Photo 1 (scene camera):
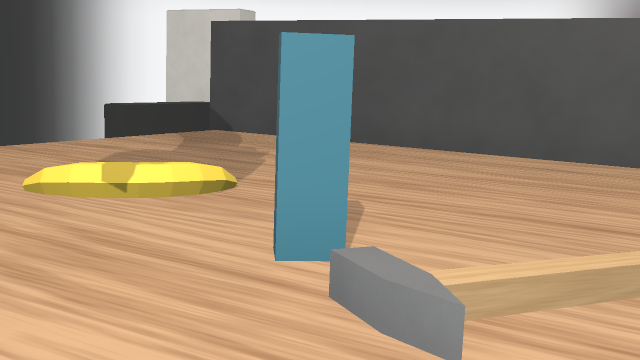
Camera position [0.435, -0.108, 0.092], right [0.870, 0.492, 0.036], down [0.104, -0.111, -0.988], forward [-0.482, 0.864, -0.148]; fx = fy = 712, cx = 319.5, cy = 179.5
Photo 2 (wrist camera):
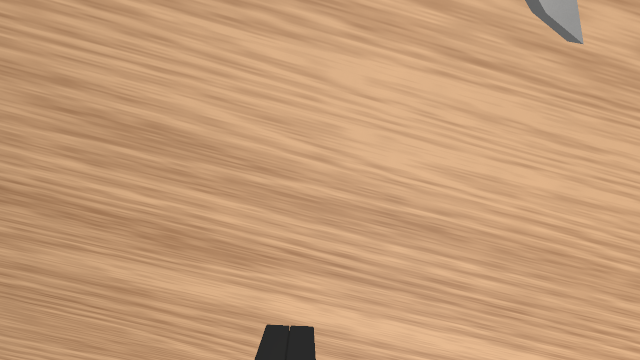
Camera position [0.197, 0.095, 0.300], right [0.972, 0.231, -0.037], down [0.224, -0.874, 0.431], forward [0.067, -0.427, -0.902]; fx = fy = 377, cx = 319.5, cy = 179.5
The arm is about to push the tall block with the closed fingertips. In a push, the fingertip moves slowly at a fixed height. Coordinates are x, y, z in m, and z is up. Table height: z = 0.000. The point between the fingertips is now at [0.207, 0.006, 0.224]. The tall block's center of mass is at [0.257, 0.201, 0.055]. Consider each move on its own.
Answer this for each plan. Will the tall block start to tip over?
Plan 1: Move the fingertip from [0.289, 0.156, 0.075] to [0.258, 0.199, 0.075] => Yes.
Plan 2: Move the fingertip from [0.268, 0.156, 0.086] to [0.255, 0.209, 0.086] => Yes.
